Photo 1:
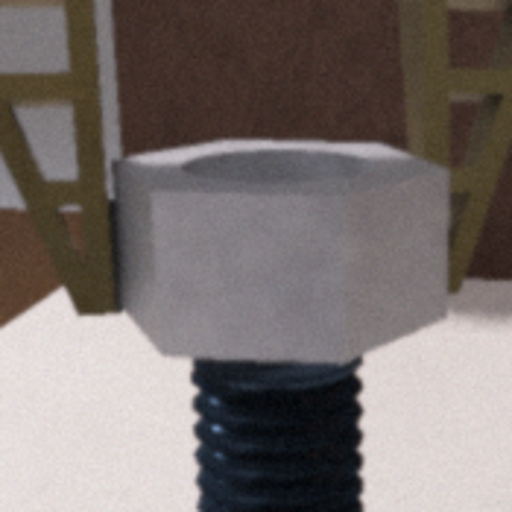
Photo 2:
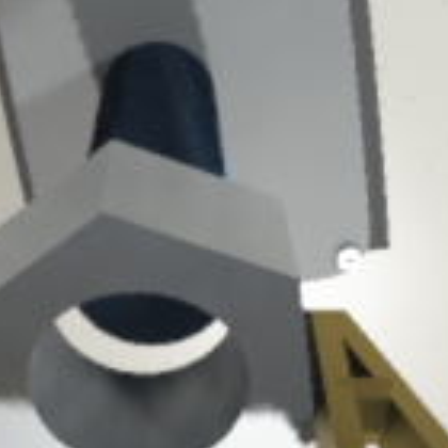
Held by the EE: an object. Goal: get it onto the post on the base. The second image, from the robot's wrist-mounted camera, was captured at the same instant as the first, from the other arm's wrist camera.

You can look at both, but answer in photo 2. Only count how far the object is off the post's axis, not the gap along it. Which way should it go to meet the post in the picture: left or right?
Right

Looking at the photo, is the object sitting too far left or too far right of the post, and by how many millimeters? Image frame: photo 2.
Too far left, 0.9 mm
